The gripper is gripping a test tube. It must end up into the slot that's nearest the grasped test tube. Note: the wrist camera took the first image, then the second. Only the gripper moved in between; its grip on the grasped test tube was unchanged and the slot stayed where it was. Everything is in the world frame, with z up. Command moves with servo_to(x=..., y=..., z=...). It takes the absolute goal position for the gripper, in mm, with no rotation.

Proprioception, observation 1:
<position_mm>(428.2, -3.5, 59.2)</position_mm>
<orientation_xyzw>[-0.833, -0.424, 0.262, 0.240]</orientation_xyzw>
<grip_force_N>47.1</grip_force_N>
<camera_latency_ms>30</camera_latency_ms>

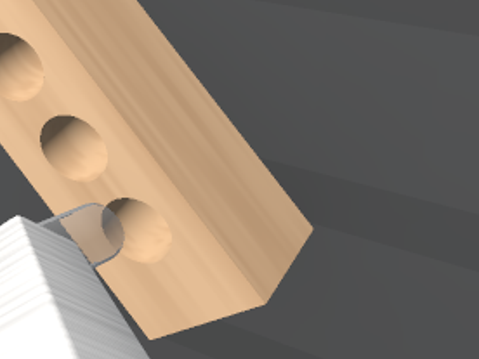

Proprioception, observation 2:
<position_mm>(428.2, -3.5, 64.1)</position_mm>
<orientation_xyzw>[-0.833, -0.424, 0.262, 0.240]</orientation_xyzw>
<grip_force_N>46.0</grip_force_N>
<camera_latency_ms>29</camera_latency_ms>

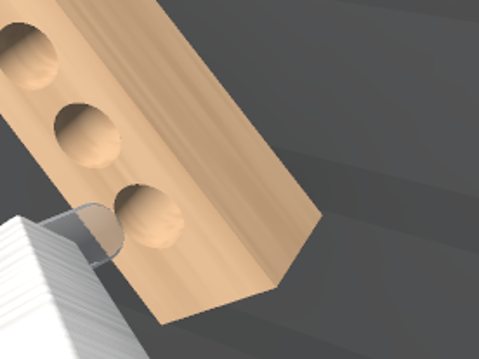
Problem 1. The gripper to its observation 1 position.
servo_to(x=428.2, y=-3.5, z=59.2)

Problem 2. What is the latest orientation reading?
[-0.833, -0.424, 0.262, 0.240]
